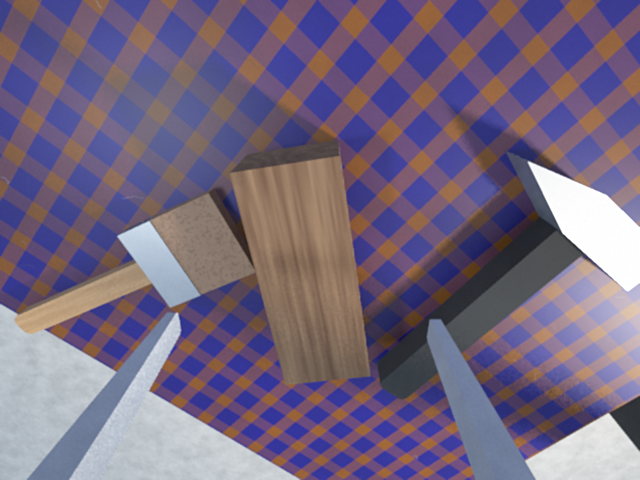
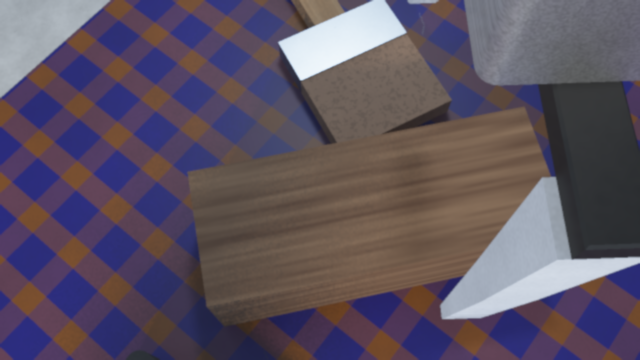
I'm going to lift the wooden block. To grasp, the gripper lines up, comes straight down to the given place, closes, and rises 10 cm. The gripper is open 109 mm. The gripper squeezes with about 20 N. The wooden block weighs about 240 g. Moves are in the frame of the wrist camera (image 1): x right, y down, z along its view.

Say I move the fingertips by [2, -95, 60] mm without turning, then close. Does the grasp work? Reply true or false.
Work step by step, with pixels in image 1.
Open fingertips: [219, 140] and [402, 143]
Their height above the table: 10 mm
Way in: clear.
The fingers overlap it by 36 mm from their tips.
They meet a corner or a slope.
That's too steep for friction to hold.
Answer: false
